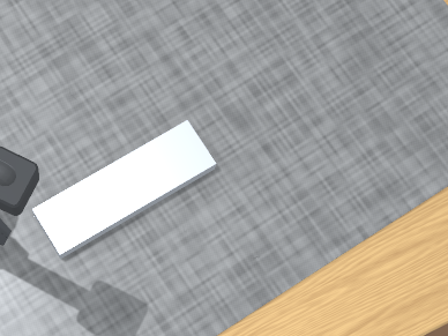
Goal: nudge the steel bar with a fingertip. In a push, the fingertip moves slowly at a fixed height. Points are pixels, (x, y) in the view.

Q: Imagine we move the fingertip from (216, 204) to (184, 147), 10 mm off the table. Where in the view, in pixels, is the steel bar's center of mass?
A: (124, 188)

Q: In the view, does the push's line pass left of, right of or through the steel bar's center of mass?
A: Right of it

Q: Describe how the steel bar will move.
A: It slides, and turns counterclockwise by about 25° (seen from above).
